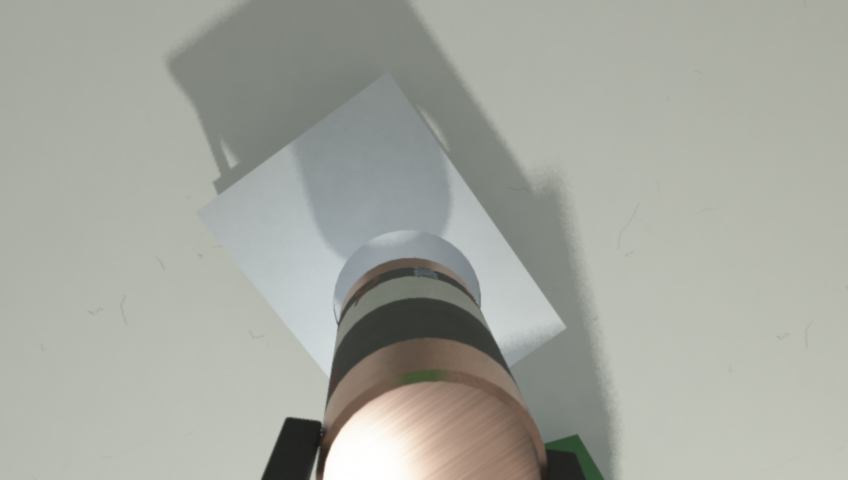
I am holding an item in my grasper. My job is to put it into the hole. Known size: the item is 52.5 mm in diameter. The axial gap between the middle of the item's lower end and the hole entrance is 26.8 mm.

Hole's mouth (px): [407, 302]
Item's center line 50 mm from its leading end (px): [417, 379]
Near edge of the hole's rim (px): [396, 231]
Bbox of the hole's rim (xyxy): [333, 230, 480, 371]
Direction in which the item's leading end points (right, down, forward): [-0.07, -0.21, 0.98]
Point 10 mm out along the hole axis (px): [408, 310]
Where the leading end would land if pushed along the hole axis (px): [406, 303]
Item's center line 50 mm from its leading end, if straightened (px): [417, 379]
